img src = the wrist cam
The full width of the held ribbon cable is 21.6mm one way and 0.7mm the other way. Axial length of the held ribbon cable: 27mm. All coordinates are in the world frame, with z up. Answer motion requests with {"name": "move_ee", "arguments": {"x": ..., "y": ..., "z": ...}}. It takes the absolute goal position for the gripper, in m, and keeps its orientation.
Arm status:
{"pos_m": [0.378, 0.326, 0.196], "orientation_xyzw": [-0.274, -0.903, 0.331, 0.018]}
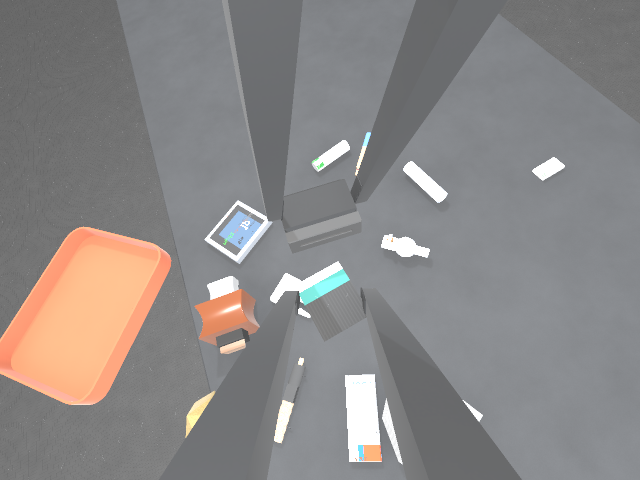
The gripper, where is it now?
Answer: [0.378, 0.326, 0.196]
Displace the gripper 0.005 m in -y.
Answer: {"name": "move_ee", "arguments": {"x": 0.378, "y": 0.321, "z": 0.196}}
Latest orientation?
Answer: [-0.274, -0.903, 0.331, 0.018]
